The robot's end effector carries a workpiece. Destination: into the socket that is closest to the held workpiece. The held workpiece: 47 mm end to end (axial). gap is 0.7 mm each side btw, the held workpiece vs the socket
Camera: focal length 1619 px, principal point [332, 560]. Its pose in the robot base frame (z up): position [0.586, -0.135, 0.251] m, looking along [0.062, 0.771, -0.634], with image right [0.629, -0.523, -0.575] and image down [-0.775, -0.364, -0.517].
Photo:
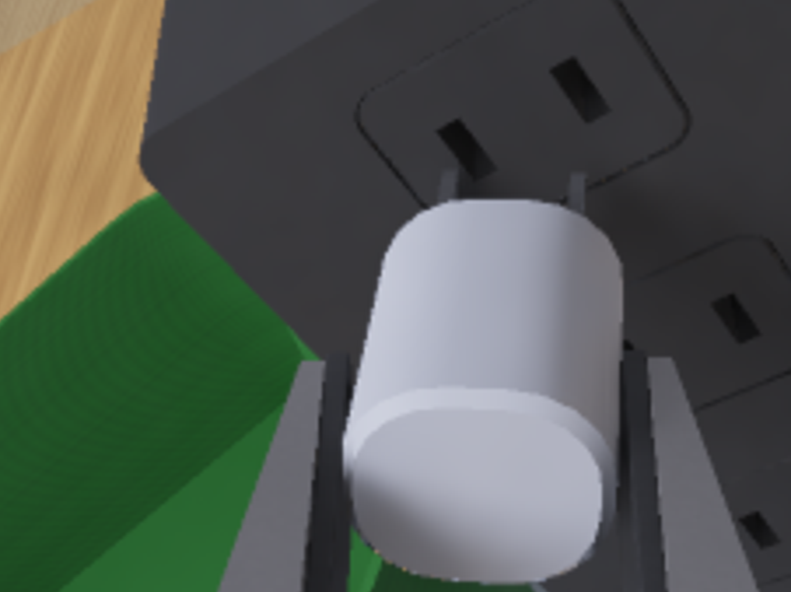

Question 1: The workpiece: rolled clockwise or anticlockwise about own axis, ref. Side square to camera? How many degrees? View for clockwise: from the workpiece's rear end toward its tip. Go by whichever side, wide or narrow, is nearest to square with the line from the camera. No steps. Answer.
anticlockwise, 5°
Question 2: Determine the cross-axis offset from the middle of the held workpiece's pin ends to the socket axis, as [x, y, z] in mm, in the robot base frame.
[3.7, -3.3, 6.8]
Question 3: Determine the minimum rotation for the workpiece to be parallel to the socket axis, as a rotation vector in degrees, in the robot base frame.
[8, -7, 0]
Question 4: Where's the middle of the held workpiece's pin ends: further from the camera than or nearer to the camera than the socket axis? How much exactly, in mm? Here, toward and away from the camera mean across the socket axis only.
further, 8.3 mm
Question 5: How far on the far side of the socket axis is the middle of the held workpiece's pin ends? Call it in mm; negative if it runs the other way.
8.3
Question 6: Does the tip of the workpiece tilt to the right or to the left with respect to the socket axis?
right
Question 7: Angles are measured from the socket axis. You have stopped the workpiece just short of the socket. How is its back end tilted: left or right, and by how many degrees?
Left, 5°
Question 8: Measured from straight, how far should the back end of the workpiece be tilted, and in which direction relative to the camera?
10°, away from the camera
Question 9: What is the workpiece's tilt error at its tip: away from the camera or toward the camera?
The tip is off by 10° away from the camera.
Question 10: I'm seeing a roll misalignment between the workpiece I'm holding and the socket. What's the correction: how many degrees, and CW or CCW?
31° CCW
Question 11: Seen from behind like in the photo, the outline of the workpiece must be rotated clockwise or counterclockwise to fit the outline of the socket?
counterclockwise
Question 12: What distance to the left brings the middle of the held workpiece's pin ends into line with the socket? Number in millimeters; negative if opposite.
-1.3
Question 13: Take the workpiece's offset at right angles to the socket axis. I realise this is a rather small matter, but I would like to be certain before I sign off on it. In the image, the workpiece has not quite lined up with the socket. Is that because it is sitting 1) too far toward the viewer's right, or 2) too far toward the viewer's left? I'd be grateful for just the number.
2
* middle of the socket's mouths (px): [522, 121]
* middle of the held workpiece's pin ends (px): [513, 197]
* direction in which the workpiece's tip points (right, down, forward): [0.15, -0.68, 0.72]
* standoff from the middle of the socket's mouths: 1.3 mm
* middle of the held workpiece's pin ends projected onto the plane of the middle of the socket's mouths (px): [513, 189]
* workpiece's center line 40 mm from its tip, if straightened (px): [529, 499]
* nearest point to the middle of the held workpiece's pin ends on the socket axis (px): [523, 129]
